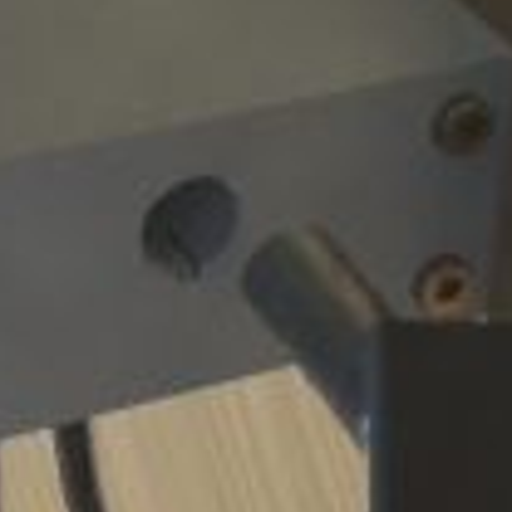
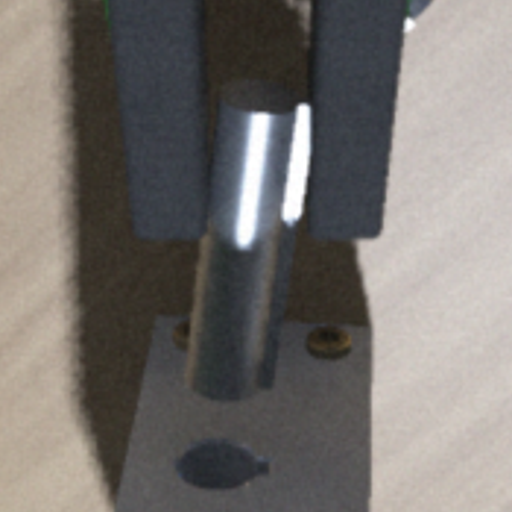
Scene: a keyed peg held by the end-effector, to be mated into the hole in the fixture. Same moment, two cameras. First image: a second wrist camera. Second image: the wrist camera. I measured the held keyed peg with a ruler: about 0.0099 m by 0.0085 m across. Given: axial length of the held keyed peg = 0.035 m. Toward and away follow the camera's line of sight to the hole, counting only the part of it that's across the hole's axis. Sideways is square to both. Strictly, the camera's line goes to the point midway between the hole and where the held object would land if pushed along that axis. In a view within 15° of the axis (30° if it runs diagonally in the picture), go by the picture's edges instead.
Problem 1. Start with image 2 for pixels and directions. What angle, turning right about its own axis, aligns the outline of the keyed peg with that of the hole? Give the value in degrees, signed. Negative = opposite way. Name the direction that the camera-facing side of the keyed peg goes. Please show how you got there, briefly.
Across its tip, its midline runs from (178, 375) to (266, 384)
Matched to the hole, that would run from (178, 373) to (266, 385)
So it's rolled about 4° right
Answer: -4
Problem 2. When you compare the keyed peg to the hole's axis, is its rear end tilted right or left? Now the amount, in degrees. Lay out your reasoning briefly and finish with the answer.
Tip at (222, 379)
30 mm back along its center line: (254, 139)
If it were straight, that would be at (226, 137)
The difference has a component of 28.0 px right
At about 9.63 px/mm, that's 28.0 / 9.63 = 2.9 mm
Its rear end leans asin(2.9 / 30) = 6° that way, so its tip points left
Answer: right, 6 degrees
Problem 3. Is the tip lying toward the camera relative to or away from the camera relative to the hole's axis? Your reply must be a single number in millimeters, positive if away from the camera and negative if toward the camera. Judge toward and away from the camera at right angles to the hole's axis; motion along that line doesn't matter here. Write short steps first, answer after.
Image 2: tip at (222, 379), hole at (217, 463)
Image 1: tip at (288, 267), hole at (192, 227)
Let g be the gap along the axis, d the offset away from image 2's camera, and s the offset to the right in image 2
s ≈ 0.5 mm
In image 2 it looks 9.3 mm out along the axis: 0.8 g + 0.6 d = 9.3
In image 1 it looks 3.7 mm across the axis (right is positive): 0.85 d - 0.52 s = 3.7
Solving: g = 8.1 mm, d = 4.7 mm
Answer: 4.7
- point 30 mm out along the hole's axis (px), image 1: (372, 433)
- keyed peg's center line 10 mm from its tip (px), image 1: (348, 343)
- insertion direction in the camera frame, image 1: [-0.48, -0.54, 0.69]
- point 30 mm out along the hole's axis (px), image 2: (220, 227)
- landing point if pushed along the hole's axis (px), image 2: (221, 439)
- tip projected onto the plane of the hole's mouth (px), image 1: (243, 217)
